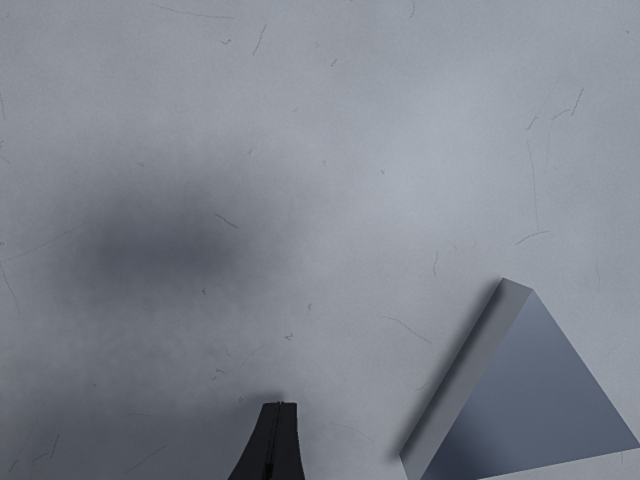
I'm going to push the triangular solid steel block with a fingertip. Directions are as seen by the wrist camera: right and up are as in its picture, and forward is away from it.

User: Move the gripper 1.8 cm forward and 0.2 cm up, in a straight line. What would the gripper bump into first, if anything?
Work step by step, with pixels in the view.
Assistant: Path of the gripper's tip: [280, 408] to [284, 381]
Height above the table: 1.1 cm to -0.8 cm
After 1.1 cm, a finger hits the table at [284, 384].
Answer: The table
